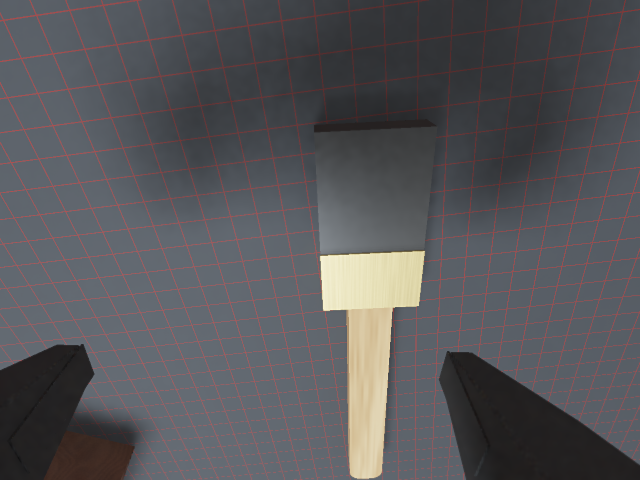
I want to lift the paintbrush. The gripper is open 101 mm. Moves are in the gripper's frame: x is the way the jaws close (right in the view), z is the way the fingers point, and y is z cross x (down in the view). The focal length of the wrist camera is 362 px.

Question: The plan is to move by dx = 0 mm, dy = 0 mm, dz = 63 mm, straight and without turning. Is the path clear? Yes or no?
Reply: No
